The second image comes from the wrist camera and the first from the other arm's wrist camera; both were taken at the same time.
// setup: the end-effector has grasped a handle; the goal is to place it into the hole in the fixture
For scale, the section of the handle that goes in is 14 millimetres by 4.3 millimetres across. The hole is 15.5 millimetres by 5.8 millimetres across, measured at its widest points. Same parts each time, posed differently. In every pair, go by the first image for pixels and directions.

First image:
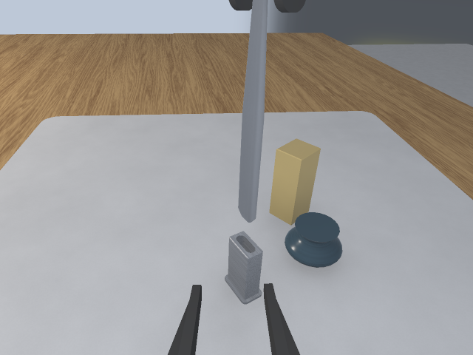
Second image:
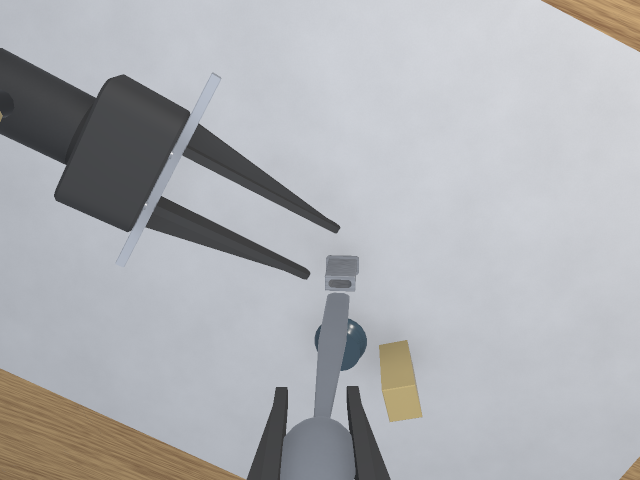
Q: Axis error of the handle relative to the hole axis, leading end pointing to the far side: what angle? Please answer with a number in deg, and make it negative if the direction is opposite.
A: 0
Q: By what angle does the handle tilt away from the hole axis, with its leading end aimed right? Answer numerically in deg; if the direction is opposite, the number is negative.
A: 0
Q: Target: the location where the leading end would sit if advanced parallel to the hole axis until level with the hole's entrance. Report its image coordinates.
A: [244, 243]

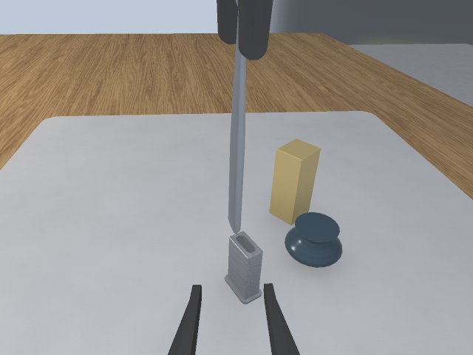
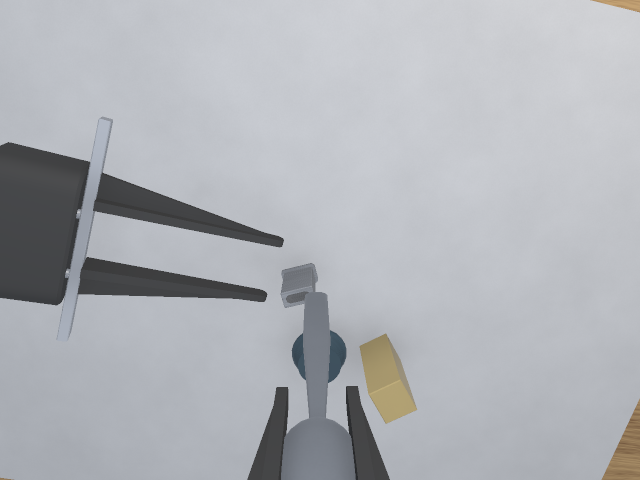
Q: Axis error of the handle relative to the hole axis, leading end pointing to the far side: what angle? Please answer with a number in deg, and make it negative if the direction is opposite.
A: 0
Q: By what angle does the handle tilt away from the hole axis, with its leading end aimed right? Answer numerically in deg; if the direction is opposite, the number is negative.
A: 0
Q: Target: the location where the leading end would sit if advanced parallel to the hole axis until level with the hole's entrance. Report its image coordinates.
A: [233, 232]

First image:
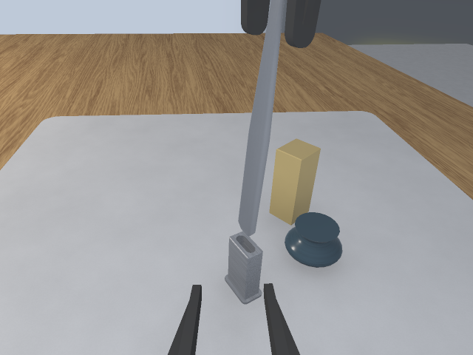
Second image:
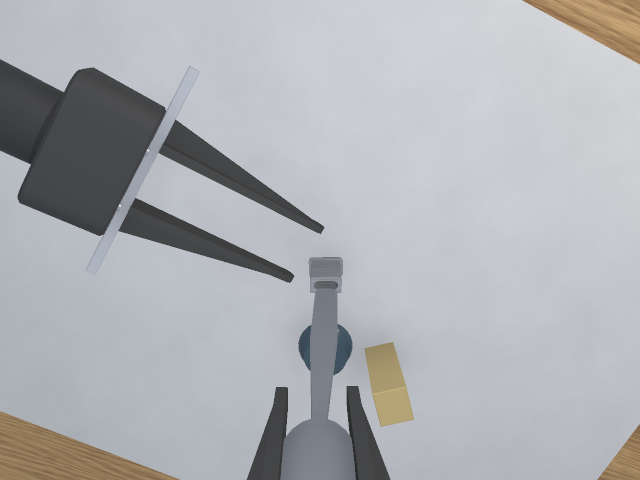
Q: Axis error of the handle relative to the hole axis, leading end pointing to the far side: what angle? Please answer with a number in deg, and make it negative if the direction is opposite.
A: -1
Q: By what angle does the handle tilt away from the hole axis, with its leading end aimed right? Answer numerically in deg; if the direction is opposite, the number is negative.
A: -3
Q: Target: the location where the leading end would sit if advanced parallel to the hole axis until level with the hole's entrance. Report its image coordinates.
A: [245, 243]

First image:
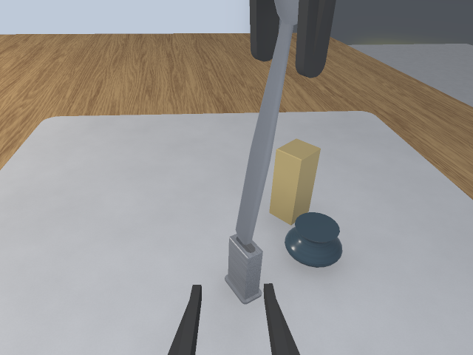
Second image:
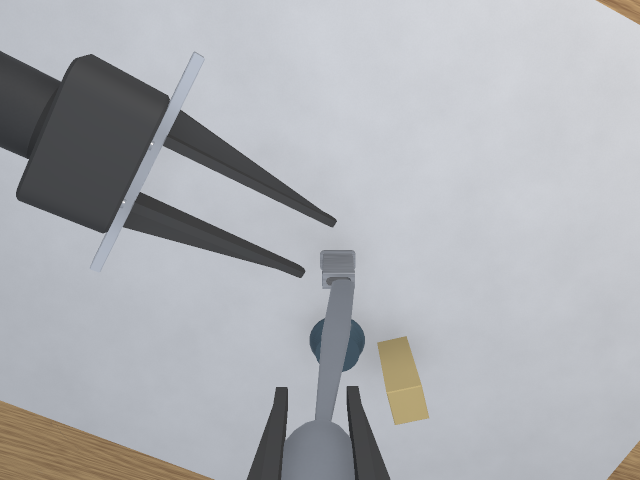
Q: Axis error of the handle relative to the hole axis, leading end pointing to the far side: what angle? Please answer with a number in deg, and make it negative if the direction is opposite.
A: 2
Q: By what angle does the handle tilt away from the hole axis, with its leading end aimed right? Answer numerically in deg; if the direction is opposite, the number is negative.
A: -6
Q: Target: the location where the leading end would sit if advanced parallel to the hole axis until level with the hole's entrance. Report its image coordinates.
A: [242, 240]

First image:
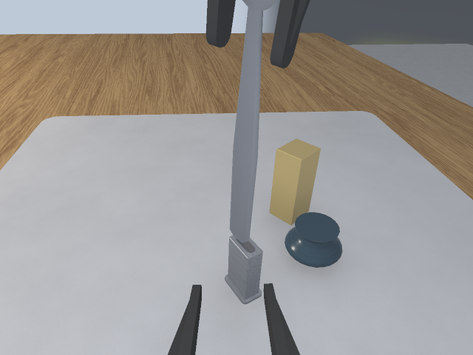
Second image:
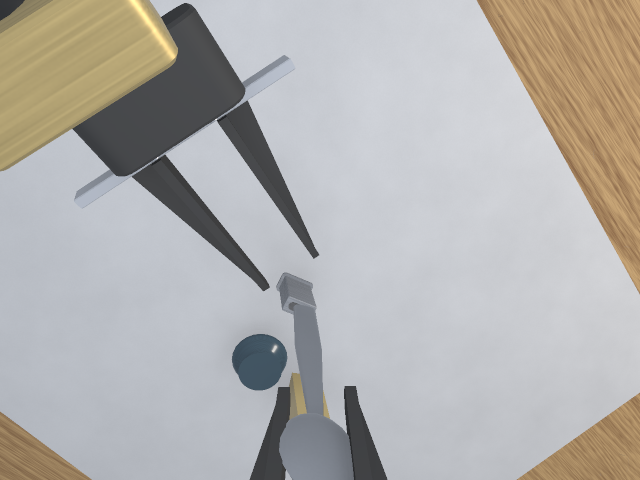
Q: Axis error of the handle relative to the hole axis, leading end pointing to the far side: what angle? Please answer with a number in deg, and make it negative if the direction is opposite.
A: 7
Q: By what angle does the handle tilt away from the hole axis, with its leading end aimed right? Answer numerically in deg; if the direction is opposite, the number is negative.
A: -1
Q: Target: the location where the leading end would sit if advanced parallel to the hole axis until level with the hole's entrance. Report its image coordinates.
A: [238, 246]
